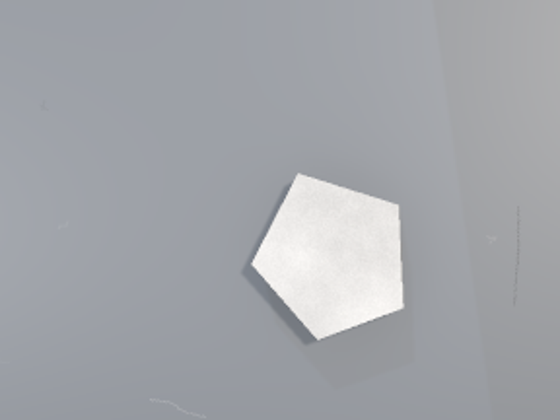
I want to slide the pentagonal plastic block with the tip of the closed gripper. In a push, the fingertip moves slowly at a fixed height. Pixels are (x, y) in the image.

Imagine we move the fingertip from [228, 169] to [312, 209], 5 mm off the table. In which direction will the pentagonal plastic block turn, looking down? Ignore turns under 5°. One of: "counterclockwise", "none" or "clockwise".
clockwise
